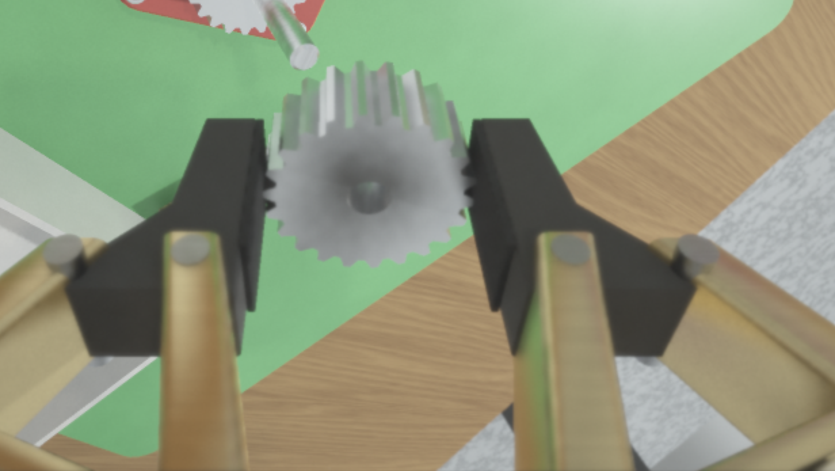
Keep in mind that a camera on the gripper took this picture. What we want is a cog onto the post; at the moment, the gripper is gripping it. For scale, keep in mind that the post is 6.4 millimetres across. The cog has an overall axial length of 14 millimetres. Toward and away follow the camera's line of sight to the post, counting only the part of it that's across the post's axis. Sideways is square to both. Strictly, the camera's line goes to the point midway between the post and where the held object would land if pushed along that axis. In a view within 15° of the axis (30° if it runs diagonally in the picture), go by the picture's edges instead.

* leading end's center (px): (365, 140)
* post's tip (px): (305, 59)
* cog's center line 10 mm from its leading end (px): (368, 181)
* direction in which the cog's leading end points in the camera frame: [0.00, -0.60, 0.80]
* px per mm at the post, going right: 5.0
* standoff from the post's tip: 27.9 mm
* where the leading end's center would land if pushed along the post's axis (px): (309, 55)
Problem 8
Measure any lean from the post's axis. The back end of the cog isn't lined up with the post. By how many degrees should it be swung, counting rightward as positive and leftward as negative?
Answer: +19°
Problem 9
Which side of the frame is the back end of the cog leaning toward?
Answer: Left
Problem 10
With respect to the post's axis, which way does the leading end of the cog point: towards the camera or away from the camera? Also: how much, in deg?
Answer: 11 degrees away
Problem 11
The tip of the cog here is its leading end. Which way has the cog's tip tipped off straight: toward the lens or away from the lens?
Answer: Away from the lens, by 11°.
